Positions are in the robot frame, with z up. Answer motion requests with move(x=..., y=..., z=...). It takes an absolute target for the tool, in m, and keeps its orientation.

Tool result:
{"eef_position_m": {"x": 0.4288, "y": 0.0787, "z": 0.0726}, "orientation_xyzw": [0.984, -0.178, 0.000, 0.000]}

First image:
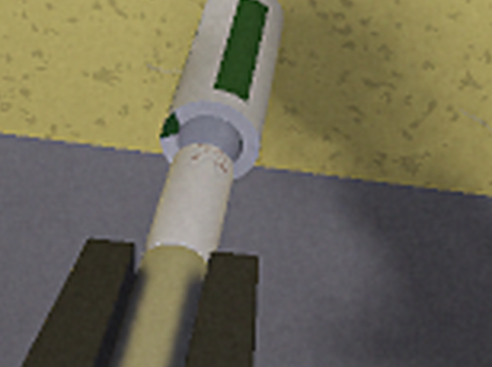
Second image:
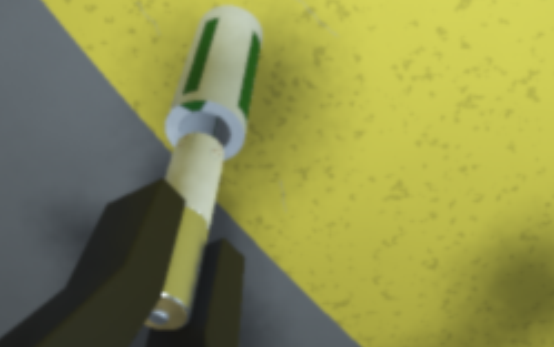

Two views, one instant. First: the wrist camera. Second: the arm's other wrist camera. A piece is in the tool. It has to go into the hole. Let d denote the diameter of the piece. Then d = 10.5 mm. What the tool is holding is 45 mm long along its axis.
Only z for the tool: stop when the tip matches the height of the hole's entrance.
move(x=0.4288, y=0.0787, z=0.0662)
